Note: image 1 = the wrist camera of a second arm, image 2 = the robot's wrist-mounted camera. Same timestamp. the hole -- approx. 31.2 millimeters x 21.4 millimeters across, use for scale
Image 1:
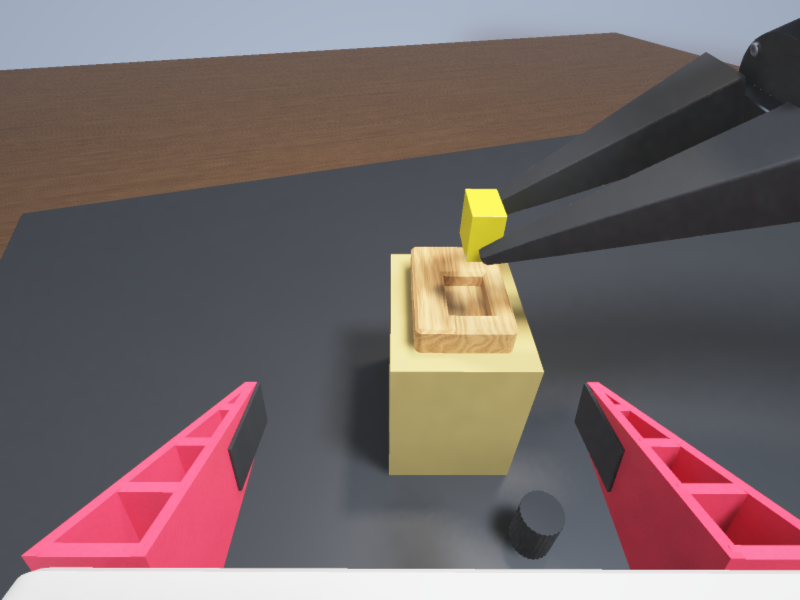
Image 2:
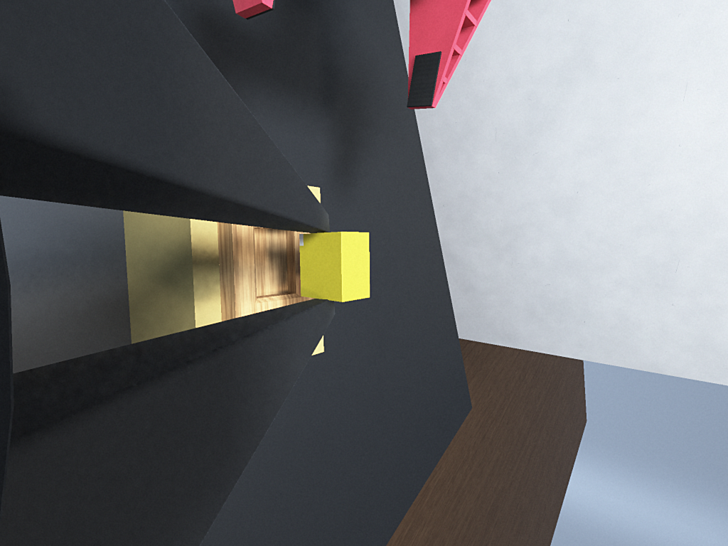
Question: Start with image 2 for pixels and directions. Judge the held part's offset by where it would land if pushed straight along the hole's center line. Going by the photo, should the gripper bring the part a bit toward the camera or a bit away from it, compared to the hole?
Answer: A bit away from the camera, 2 mm.
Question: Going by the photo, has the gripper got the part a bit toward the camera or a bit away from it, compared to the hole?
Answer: A bit toward the camera, 2 mm.
